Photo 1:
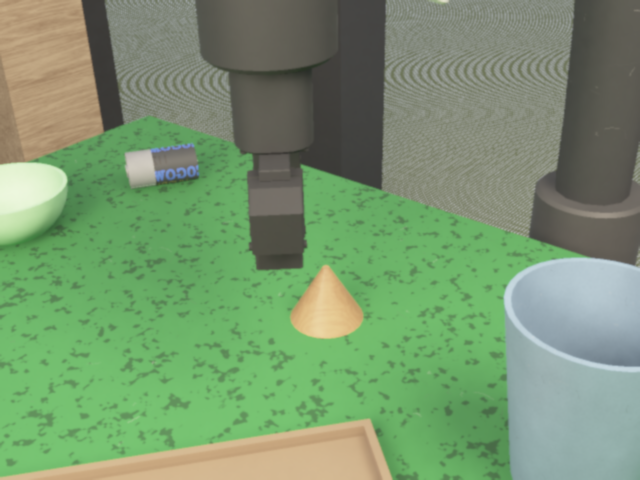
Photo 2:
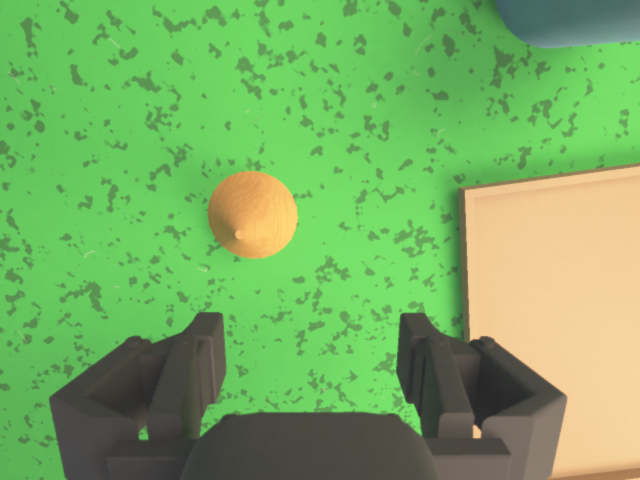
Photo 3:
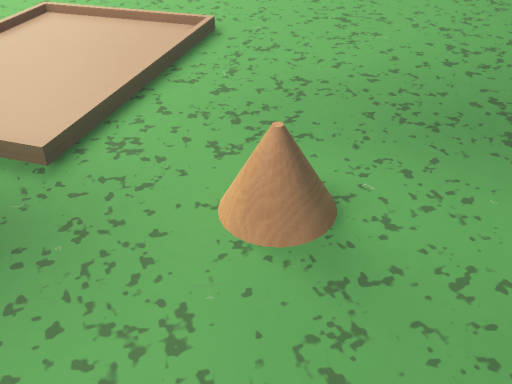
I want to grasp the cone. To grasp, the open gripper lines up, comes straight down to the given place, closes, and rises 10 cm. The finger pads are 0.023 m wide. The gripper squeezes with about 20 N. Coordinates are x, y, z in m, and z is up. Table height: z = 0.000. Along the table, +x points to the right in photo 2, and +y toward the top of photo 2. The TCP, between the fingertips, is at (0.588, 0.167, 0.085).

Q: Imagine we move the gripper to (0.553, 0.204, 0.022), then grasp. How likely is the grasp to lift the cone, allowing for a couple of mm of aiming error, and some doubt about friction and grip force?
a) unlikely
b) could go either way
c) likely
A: b

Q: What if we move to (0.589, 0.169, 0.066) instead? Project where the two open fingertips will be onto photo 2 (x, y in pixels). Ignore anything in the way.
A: (238, 315) and (392, 315)

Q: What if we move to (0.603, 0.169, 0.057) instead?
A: (273, 304) and (419, 305)

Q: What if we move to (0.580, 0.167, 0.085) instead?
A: (203, 343) and (376, 344)

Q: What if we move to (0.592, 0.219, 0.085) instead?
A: (226, 204) and (417, 206)
